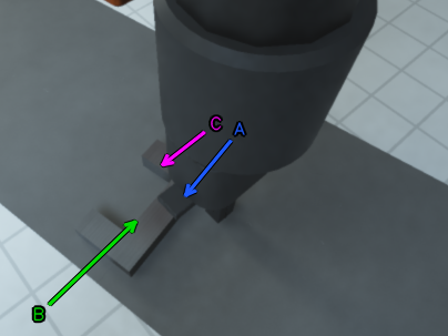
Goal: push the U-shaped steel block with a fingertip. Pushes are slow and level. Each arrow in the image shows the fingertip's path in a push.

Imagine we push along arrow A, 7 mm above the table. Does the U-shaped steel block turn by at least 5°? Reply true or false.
true
